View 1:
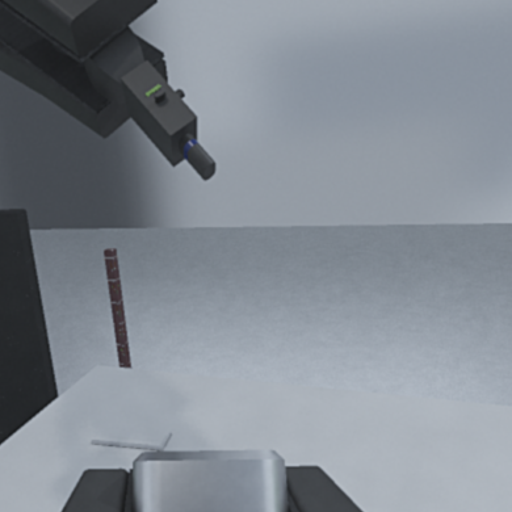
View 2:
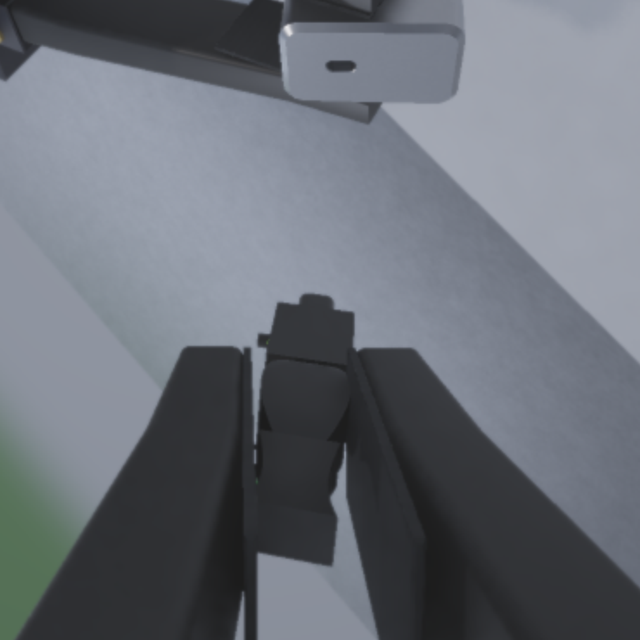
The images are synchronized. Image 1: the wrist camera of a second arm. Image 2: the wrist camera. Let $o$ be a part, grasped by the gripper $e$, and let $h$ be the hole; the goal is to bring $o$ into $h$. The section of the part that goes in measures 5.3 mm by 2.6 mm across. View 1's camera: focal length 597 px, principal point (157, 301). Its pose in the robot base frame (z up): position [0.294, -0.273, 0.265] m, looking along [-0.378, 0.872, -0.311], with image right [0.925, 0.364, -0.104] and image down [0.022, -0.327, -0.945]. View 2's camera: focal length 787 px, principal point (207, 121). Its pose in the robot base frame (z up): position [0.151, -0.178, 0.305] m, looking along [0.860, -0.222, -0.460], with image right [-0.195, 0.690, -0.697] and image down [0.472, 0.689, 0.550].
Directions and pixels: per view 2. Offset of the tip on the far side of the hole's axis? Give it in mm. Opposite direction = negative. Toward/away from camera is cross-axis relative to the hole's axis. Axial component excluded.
3.2
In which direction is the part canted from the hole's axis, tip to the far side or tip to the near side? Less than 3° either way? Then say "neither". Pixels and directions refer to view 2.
far side
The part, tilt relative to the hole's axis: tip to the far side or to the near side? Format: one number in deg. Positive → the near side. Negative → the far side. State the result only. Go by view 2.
-36
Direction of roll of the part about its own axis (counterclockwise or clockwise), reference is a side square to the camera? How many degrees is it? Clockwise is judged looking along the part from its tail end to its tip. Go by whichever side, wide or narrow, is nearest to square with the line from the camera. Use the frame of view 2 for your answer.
counterclockwise, 1°
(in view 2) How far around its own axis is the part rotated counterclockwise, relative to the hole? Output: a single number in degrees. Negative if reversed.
-4
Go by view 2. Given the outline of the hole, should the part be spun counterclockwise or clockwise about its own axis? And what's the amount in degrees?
counterclockwise, 4°
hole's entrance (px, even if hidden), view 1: (200, 453)
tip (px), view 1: (209, 171)
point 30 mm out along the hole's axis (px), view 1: (194, 264)
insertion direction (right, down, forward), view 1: [0.01, 0.96, -0.29]
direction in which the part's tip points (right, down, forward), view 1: [0.60, 0.76, -0.25]
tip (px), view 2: (316, 301)
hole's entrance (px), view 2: (341, 66)
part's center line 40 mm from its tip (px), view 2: (294, 482)
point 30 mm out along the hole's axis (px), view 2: (331, 201)
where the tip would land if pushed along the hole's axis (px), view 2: (334, 77)
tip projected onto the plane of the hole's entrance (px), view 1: (222, 453)
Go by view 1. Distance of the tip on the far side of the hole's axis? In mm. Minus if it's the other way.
-1.1
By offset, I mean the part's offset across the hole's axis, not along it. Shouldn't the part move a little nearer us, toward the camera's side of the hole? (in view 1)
No
